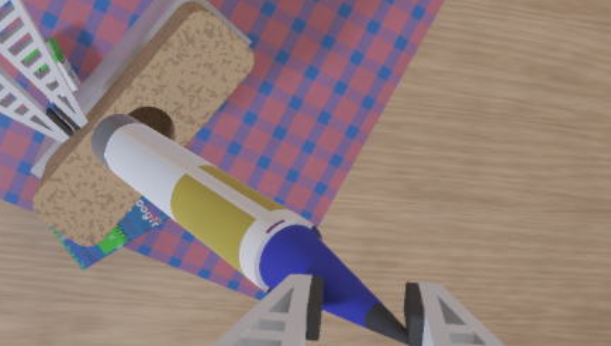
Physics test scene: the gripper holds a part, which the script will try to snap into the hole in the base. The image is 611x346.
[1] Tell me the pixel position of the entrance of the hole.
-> (148, 132)

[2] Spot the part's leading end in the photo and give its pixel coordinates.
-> (117, 139)

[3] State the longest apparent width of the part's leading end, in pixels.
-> 49 px

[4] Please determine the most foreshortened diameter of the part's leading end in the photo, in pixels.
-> 45 px

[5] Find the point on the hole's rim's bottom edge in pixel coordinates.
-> (150, 158)

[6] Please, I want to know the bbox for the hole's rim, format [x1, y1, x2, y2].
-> [120, 106, 175, 158]

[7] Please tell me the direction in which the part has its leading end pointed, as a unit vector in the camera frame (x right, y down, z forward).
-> [-0.57, -0.30, 0.77]

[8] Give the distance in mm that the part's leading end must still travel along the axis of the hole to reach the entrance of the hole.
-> Can't tell exactly when looking along the axis: roughly 58 to 92 mm. A look from the side would help.

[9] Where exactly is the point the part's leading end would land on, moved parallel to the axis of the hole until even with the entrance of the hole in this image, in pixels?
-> (119, 94)

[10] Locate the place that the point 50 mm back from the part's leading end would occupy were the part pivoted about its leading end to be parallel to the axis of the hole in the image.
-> (114, 186)

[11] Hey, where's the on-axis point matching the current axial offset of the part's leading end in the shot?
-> (154, 187)

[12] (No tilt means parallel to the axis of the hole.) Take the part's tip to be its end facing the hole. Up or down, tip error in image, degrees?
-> Up 2°

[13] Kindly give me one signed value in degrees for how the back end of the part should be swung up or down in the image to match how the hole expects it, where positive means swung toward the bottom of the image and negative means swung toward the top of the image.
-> -2°

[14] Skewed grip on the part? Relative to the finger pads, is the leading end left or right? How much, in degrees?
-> left, 39 degrees

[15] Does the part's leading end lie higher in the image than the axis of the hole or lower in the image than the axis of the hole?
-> higher

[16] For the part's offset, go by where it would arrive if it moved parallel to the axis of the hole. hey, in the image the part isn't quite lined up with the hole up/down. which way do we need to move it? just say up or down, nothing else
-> down

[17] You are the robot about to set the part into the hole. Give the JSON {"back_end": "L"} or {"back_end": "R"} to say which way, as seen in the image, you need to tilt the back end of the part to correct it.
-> {"back_end": "L"}
